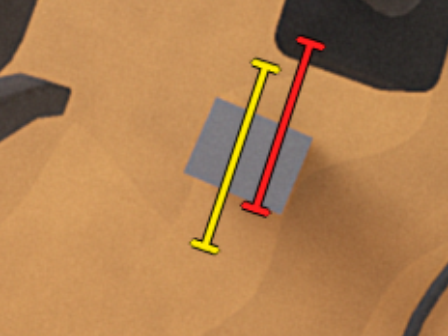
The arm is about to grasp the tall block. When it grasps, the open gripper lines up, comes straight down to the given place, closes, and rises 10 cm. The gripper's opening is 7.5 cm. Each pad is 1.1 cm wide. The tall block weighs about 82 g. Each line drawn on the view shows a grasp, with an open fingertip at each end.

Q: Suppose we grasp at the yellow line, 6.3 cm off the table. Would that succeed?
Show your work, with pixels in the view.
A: Open fingertips: (204, 246) and (265, 66)
Way in: clear.
The fingers overlap it by 0.4 cm from their tips.
Width at the pads: 3.2 cm
Once gripped, the pads press on it head-on.
Weight: about 82 g
Center of mass: (252, 154), 0.5 cm horizontally from the middle of where it's gripped
The pads can hold that.
Answer: Yes
